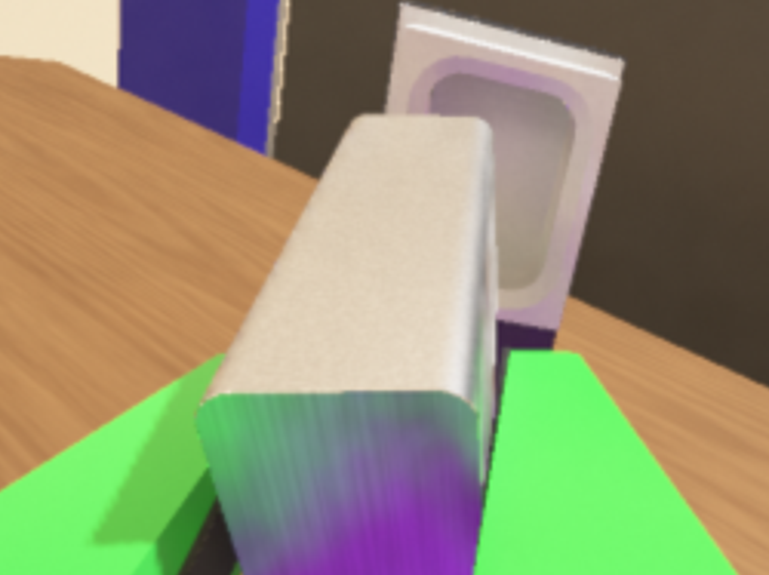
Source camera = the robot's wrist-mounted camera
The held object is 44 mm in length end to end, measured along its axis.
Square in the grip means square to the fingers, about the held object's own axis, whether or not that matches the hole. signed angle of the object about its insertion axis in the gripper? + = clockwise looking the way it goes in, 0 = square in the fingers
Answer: +2.7°

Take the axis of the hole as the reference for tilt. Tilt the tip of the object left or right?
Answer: Left

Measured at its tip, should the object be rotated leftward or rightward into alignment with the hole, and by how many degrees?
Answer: Leftward, 2.1°

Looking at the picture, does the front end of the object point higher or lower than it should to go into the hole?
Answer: higher

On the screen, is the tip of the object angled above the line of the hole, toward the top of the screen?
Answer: Yes

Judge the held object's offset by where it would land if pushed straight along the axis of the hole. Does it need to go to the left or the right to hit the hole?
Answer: right

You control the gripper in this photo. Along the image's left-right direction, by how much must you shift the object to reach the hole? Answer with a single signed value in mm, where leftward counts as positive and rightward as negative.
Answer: -7 mm

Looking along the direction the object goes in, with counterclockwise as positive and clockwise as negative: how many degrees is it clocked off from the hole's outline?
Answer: 12.2°

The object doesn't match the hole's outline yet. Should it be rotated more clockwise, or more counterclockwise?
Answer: It should be rotated more clockwise.

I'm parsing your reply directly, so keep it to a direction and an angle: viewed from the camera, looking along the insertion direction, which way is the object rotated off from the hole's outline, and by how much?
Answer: counterclockwise 12.2°
